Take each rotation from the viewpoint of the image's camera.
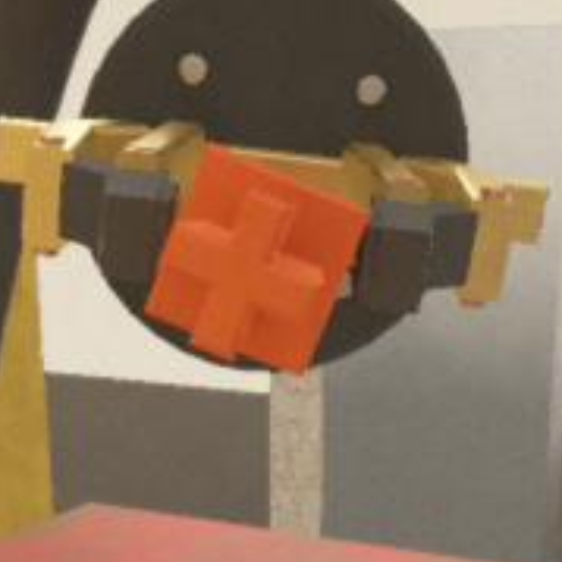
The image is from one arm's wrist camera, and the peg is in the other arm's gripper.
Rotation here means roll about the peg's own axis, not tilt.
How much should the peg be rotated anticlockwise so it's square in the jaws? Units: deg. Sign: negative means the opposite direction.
15.1
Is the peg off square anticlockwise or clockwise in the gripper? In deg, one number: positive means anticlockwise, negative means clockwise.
-15.1
